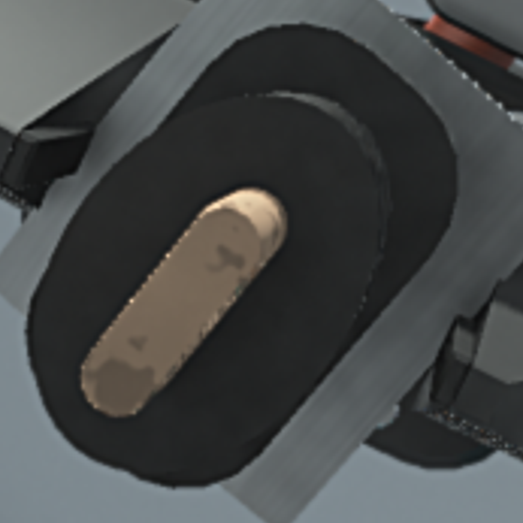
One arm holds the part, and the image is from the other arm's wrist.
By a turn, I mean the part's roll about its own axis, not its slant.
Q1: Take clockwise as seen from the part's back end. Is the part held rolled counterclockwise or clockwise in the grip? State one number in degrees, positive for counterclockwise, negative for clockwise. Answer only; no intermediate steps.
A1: 14
